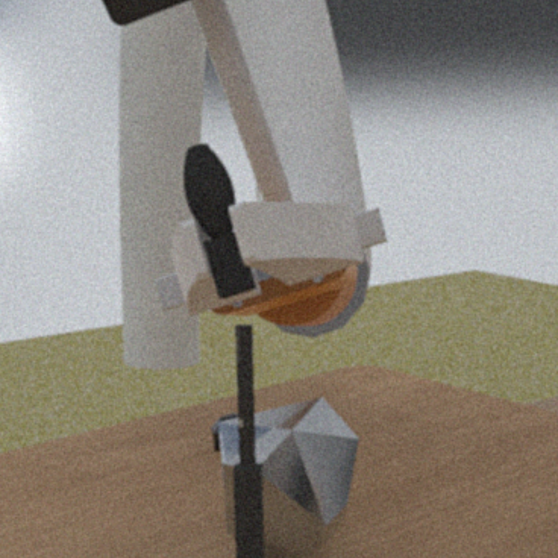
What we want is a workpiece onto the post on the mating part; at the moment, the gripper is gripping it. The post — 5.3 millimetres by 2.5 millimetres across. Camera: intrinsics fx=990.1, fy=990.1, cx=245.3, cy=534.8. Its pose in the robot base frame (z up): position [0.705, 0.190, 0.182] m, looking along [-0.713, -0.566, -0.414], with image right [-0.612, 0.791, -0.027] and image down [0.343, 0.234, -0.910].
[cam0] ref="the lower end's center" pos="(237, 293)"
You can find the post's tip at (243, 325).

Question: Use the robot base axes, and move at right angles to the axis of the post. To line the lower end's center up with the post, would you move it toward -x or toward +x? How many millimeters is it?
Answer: +x, 5.7 mm
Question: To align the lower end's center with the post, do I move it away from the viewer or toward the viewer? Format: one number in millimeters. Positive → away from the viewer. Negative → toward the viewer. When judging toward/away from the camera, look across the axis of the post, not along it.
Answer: -8.6
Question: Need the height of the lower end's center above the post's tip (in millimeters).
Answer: 8.2 mm
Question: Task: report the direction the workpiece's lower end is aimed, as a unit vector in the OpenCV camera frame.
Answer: [0.28, 0.95, 0.15]
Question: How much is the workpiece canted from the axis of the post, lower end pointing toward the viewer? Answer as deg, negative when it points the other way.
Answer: +16
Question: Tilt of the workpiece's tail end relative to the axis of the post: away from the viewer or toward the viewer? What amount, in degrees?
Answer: Away, 16°
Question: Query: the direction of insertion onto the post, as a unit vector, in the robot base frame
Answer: [0.00, 0.00, -1.00]
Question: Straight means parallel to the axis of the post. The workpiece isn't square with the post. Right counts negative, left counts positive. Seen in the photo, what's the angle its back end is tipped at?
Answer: 14°
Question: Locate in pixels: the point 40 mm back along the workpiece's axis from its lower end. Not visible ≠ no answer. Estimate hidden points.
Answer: (202, 166)
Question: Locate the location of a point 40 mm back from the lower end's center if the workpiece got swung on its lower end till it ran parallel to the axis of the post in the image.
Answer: (233, 158)
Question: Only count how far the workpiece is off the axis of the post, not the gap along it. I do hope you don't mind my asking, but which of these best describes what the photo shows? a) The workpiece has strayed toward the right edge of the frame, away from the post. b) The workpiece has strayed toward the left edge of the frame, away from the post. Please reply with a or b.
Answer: b
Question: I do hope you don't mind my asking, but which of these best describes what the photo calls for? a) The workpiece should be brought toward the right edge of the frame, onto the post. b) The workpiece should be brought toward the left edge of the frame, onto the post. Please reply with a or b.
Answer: a
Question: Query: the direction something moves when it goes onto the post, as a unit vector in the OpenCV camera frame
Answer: [0.03, 0.91, 0.41]
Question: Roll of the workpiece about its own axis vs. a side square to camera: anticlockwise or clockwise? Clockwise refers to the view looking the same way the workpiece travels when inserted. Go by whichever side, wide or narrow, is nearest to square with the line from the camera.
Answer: Clockwise
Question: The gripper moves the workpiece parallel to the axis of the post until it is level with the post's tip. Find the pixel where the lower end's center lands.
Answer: (238, 319)
